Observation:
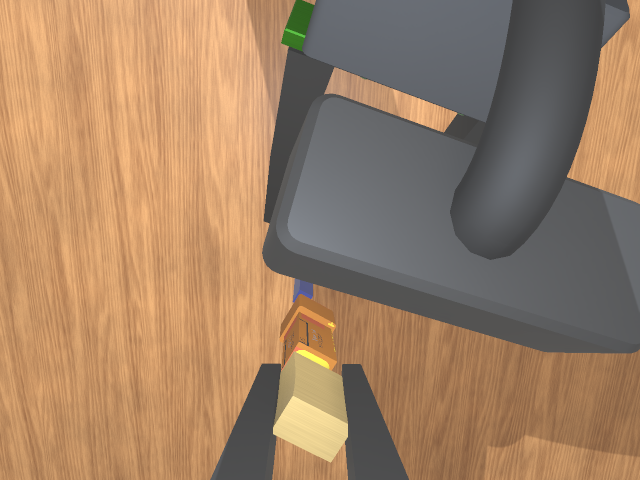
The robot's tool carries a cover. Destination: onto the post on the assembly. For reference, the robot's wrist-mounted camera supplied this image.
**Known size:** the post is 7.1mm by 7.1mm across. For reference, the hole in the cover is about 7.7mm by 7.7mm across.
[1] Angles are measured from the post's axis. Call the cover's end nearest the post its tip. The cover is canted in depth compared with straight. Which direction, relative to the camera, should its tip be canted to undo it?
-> Toward the camera
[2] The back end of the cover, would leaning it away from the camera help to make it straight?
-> Yes
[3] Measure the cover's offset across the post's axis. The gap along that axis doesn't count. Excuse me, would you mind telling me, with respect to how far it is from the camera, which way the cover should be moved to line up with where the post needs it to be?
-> Farther from the camera
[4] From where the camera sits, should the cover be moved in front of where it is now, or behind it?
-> behind
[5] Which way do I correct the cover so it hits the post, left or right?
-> left
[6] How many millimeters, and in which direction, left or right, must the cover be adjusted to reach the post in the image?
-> 2.2 mm, left
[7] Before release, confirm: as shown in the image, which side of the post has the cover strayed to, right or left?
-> Right
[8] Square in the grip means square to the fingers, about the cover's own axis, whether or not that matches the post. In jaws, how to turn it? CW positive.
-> -30°
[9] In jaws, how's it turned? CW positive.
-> +30°
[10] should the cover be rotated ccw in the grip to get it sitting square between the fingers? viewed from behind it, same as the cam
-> yes
